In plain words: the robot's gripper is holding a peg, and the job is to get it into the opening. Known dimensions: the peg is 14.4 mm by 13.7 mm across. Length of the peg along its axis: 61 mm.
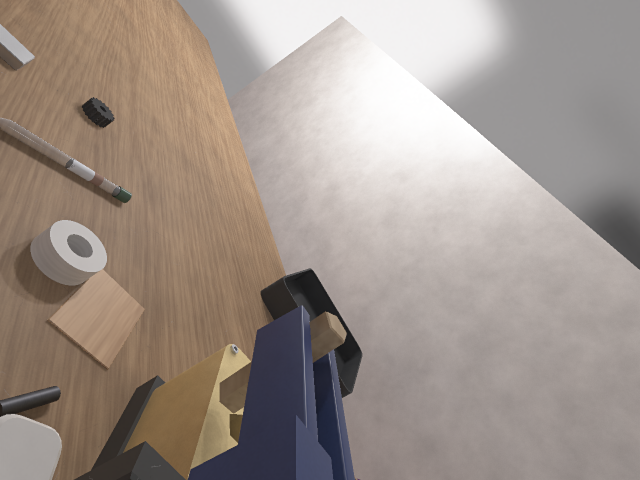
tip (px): [228, 397]
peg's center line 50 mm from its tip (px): [316, 339]
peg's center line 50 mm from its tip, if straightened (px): [322, 342]
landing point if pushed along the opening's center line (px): [216, 404]
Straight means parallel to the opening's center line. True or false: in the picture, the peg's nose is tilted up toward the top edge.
False
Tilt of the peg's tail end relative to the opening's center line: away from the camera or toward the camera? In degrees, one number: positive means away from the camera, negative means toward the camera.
-5
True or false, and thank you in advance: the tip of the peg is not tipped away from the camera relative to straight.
False
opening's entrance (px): [239, 429]
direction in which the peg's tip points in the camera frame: [-0.79, 0.58, 0.23]
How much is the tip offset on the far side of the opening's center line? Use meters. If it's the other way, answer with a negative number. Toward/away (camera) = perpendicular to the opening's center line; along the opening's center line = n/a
-0.0090
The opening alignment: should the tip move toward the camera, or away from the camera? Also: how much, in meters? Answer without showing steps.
away, 0.0090 m
